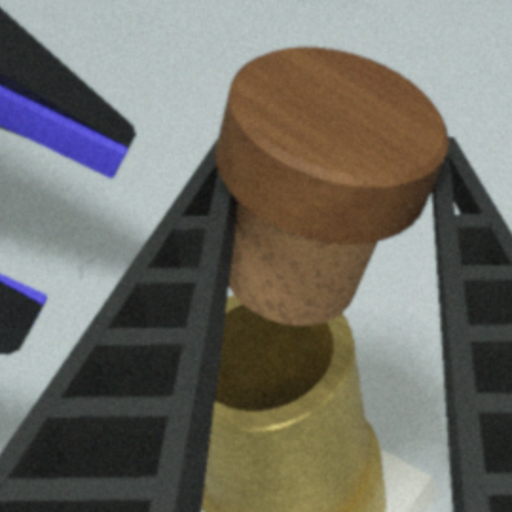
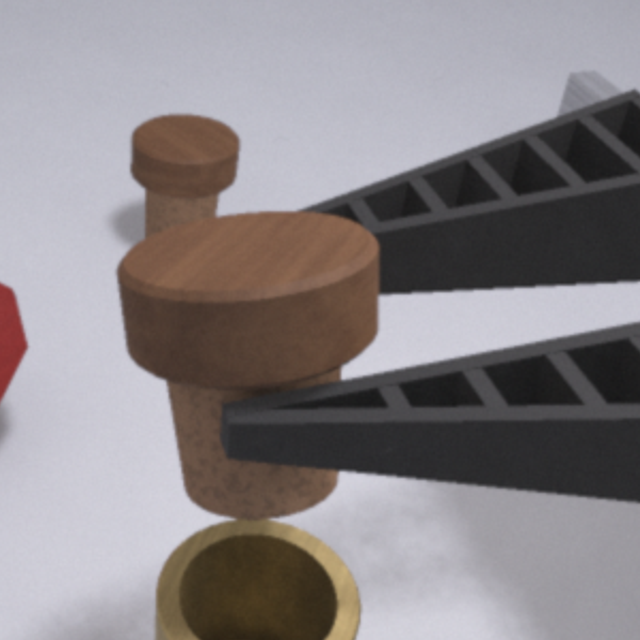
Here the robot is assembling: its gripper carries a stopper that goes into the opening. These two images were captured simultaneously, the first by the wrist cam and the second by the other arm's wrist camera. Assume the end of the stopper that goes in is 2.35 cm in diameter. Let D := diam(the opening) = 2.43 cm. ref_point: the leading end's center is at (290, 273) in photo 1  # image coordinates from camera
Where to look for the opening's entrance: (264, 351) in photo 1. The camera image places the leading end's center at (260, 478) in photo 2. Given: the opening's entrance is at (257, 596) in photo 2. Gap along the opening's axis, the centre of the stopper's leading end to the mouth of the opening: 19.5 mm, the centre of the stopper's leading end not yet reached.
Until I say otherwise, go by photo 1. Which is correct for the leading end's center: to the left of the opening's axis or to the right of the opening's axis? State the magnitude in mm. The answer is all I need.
Right, 6.9 mm
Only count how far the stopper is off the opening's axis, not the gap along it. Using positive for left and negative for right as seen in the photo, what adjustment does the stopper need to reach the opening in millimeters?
+6.9 mm
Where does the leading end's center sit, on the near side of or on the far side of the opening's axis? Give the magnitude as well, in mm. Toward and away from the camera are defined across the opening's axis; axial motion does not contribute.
Near side, 2.2 mm
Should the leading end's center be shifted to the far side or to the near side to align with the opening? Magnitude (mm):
Far side, 2.2 mm
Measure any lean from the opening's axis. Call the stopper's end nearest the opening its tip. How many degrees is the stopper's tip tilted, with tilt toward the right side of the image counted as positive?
-20°
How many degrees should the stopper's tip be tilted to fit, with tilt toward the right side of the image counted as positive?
20°
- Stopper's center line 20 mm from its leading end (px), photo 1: (319, 179)
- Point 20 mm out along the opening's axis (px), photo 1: (246, 271)
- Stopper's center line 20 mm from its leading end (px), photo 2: (251, 349)
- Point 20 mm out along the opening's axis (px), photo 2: (270, 515)
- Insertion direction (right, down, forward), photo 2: [0.02, 0.65, 0.76]
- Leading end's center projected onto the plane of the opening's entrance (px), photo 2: (249, 558)
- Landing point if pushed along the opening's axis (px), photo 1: (305, 352)
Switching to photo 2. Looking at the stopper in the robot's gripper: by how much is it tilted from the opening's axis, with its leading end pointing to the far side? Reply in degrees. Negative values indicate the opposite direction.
-18
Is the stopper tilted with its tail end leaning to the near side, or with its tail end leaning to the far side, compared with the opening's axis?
Far side
